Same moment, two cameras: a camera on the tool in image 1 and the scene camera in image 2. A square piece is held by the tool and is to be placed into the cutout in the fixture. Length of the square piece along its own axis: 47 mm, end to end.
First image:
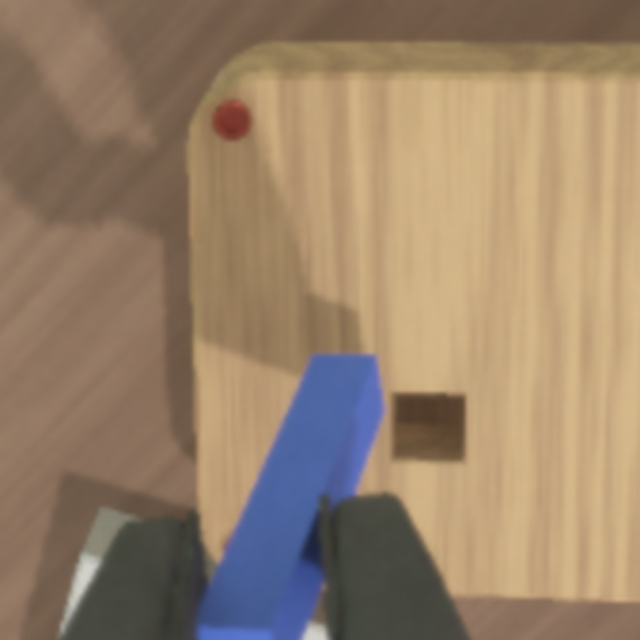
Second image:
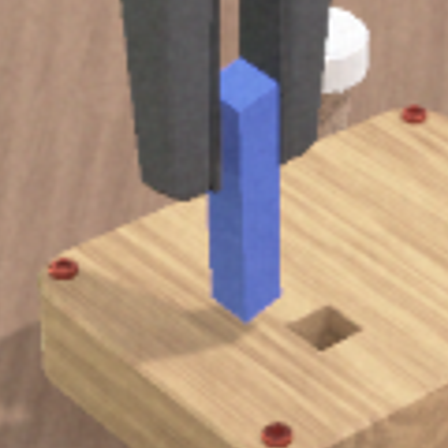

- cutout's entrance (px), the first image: (428, 427)
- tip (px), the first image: (348, 382)
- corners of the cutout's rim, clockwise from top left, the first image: (392, 392), (465, 394), (464, 462), (392, 460)
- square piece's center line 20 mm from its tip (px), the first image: (307, 486)
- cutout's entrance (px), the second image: (324, 326)
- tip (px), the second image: (246, 296)
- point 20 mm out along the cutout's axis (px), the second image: (325, 220)
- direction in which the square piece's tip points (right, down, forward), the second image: [-0.06, 0.70, 0.71]
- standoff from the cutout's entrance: 5.6 mm
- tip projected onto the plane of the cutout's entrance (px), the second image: (246, 325)
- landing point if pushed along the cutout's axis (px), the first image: (351, 364)
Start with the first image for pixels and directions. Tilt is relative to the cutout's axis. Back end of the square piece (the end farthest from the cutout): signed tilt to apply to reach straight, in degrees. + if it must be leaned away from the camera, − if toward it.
-11°
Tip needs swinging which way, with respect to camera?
Away from the camera.
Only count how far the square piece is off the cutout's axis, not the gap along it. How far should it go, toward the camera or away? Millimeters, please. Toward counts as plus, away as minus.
-7.0 mm
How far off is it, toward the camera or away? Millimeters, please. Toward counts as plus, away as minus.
+7.0 mm
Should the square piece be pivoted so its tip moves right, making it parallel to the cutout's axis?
no
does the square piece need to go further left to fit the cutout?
no
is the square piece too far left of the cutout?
yes
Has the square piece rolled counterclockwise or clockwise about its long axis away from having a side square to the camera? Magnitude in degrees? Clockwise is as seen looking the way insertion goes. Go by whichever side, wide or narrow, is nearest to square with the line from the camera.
counterclockwise, 26 degrees
